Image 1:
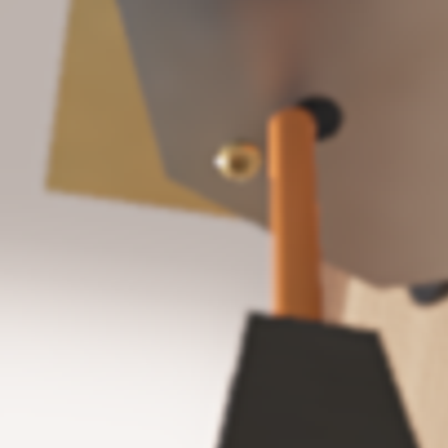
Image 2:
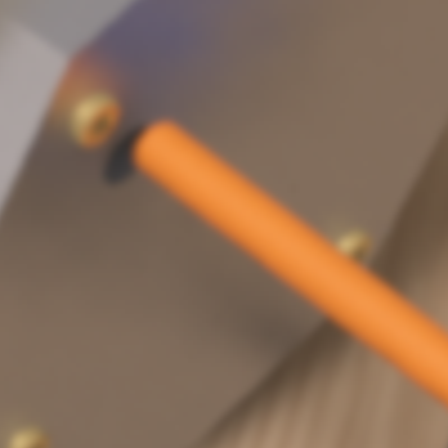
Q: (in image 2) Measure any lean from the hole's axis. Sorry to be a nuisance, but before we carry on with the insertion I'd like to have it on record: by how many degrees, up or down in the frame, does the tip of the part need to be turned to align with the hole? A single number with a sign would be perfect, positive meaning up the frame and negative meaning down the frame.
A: -2.0°
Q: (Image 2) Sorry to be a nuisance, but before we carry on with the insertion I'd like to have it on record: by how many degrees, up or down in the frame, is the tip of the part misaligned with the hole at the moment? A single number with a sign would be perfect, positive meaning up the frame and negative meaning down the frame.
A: +2.0°
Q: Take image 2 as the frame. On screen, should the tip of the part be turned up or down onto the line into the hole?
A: down
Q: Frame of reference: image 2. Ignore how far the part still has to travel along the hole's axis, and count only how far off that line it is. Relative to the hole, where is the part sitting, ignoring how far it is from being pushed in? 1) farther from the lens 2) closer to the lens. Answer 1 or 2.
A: 2
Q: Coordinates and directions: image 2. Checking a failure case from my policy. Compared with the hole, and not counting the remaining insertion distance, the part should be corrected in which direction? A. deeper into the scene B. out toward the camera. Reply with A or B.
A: A
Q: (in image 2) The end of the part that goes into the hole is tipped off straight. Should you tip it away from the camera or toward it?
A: toward
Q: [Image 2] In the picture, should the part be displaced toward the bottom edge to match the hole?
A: Yes
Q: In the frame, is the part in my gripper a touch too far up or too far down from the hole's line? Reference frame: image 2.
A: up
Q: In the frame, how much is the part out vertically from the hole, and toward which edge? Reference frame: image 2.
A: 1.9 mm, toward the top edge
